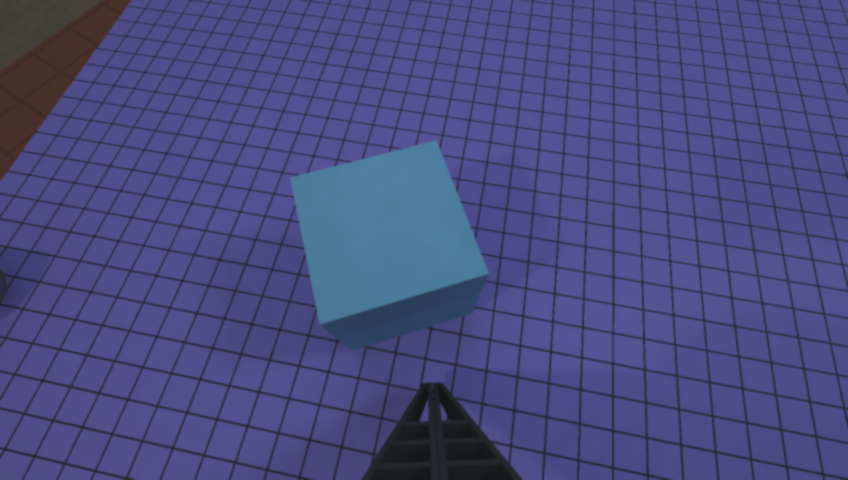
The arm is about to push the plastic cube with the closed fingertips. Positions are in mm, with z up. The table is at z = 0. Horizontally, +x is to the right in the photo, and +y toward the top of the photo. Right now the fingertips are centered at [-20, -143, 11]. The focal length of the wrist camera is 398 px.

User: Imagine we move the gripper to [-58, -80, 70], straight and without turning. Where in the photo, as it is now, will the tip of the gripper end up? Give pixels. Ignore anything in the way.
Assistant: [295, 135]

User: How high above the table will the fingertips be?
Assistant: 70 mm

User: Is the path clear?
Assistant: No.
